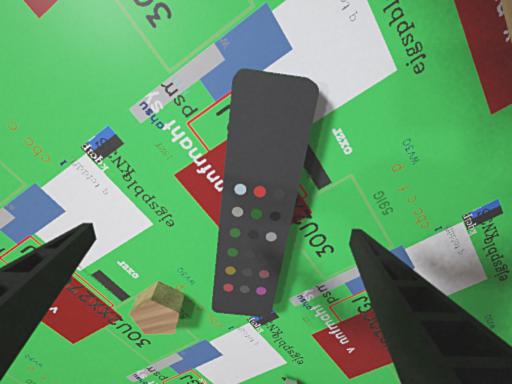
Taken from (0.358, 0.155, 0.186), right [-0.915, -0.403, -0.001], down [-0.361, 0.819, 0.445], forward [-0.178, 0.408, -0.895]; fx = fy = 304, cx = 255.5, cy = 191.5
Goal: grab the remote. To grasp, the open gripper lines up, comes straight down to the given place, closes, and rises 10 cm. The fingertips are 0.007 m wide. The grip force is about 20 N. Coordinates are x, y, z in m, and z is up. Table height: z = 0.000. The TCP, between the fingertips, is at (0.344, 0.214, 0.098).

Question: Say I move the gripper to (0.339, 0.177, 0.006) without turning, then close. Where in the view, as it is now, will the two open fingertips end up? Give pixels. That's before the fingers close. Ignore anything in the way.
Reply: (194, 92) and (349, 96)

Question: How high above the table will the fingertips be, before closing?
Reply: 0.006 m

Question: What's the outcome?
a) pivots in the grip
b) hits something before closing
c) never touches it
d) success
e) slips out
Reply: d

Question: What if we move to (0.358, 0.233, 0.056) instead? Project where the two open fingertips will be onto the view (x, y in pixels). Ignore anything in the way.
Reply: (100, 202) and (282, 206)

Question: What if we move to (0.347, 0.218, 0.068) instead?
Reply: (119, 197) and (320, 202)
